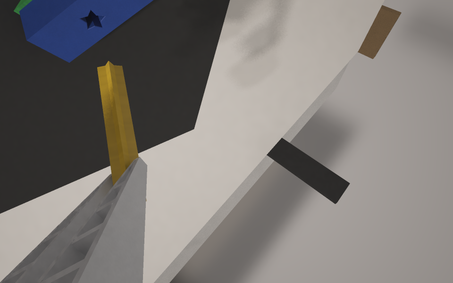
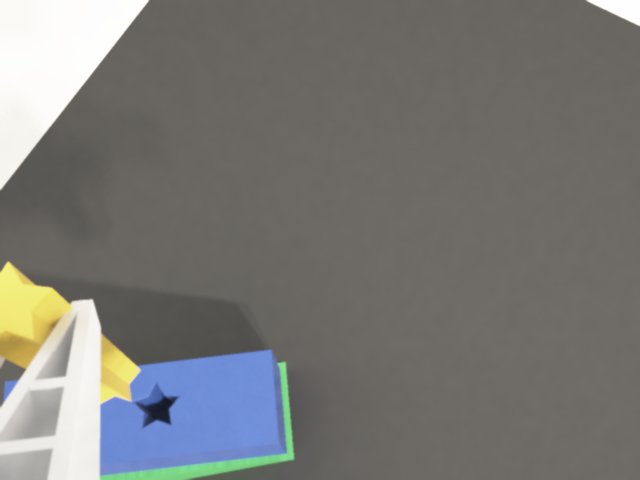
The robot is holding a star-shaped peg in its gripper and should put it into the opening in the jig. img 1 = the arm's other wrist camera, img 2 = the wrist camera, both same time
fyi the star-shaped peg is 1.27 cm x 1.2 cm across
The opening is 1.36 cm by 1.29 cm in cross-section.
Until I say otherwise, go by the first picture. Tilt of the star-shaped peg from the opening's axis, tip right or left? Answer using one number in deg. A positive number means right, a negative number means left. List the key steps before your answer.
Tip at (110, 69)
50 mm back along its center line: (123, 150)
If it were straight, that would be at (139, 147)
The difference has a component of 16.1 px left
At about 2.17 px/mm, that's 16.1 / 2.17 = 7.4 mm
Its back end leans asin(7.4 / 50) = 9° that way, so its tip points right
Final answer: 9

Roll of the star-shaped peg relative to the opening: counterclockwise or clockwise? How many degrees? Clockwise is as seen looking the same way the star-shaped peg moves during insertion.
0 deg

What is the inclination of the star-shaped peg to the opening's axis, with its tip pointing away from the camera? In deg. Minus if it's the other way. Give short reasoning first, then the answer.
Tip at (110, 69)
50 mm back along its center line: (123, 150)
If it were straight, that would be at (139, 147)
The difference has a component of 0.8 px closer to the camera
At about 0.83 px/mm, that's 0.8 / 0.83 = 1.0 mm
Its back end leans asin(1.0 / 50) = 1° that way, so its tip points farther from the camera
Final answer: 1

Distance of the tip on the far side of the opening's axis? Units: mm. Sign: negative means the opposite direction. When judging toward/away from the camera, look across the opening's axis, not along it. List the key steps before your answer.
The first picture: tip at (110, 69), opening at (93, 20)
The second picture: tip at (114, 380), opening at (156, 406)
Let g be the gap along the axis, d the offset away from the first picture's camera, and s the offset to the right in the first picture
s ≈ -0.5 mm
In the first picture it looks 24.5 mm out along the axis: 0.65 g + 0.76 d = 24.5
In the second picture it looks 0.7 mm across the axis (down is positive): -0.99 d + 0.15 s = 0.7
Solving: g = 38.6 mm, d = -0.8 mm
Final answer: -0.8
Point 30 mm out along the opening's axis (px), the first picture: (107, 58)
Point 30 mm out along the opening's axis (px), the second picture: (124, 384)
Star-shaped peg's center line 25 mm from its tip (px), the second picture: (91, 364)
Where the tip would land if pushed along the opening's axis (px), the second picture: (156, 409)
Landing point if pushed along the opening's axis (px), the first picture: (92, 19)

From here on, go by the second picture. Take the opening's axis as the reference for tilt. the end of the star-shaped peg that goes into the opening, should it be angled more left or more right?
right

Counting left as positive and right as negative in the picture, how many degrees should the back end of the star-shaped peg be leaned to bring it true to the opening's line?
7°
